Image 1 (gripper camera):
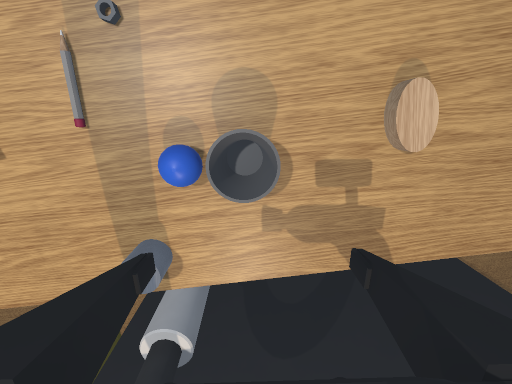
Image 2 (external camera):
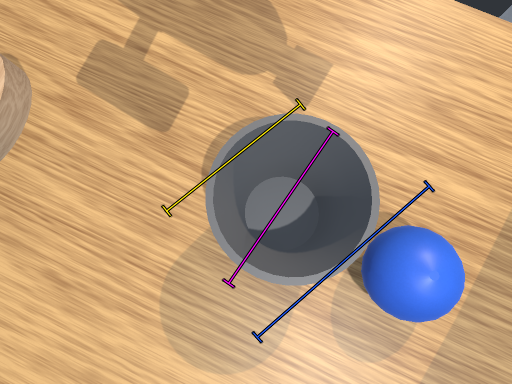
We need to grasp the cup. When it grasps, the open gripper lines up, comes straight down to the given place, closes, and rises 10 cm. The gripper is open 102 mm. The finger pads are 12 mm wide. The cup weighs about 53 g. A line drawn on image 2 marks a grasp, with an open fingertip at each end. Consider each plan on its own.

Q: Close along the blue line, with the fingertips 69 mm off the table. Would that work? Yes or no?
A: No

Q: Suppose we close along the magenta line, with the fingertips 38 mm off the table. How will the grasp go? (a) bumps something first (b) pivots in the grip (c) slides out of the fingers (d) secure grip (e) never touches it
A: d
